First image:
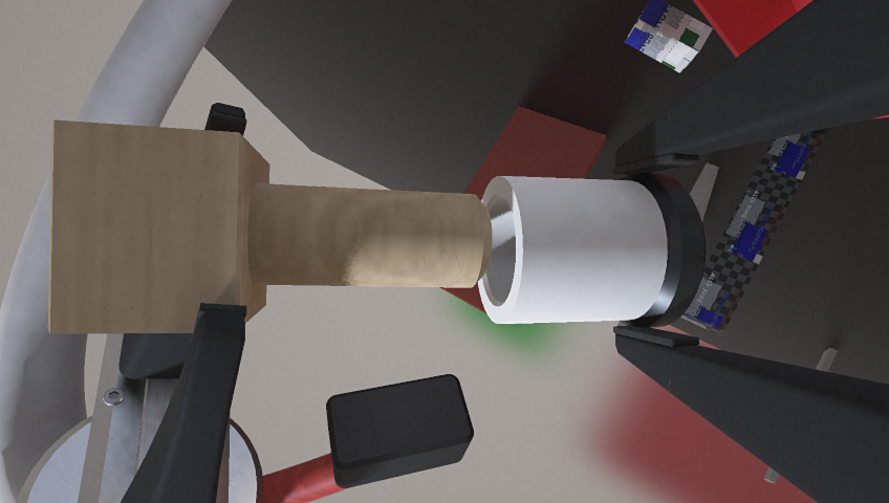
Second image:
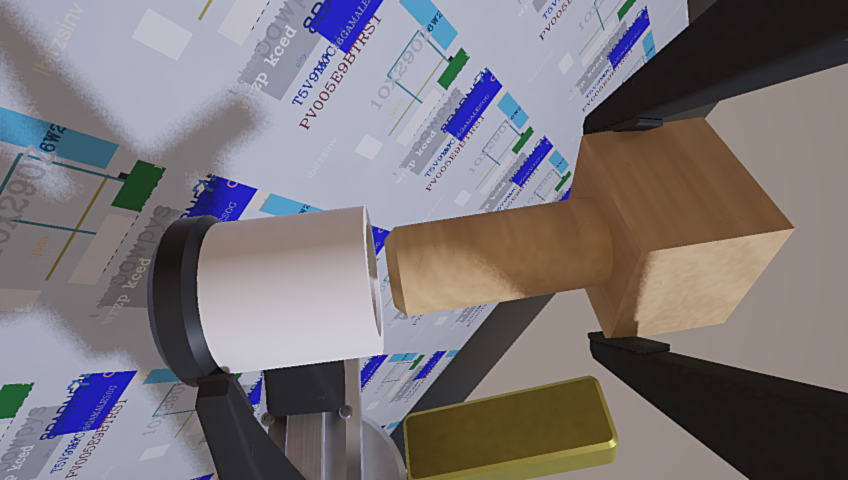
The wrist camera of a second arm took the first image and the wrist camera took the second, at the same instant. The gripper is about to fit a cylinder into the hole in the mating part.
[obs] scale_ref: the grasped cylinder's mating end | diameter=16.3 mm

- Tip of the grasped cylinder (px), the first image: [482, 241]
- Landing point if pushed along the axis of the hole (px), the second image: [374, 275]
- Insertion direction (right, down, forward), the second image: [-0.99, 0.12, -0.04]
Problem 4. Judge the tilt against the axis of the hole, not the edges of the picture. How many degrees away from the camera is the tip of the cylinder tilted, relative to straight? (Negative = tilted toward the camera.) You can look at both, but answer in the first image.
-1.7°
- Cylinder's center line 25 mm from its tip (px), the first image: [336, 236]
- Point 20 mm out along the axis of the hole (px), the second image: [486, 265]
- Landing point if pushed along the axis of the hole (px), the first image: [497, 241]
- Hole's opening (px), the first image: [495, 249]
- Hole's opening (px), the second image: [374, 279]
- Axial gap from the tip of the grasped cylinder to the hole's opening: 2.8 mm
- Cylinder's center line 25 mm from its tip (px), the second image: [526, 251]
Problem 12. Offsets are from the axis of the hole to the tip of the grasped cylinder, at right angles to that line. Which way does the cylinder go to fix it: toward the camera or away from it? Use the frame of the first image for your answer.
Away from the camera, 0.9 mm.
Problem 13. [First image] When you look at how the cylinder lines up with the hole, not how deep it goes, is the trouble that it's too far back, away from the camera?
No
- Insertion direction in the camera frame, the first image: [0.97, 0.00, 0.23]
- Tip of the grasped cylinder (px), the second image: [389, 273]
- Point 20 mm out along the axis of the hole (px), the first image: [383, 249]
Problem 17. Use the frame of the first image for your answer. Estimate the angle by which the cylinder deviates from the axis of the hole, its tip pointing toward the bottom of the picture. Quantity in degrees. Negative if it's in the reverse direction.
1.4
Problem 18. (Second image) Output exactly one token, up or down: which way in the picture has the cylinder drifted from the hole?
up
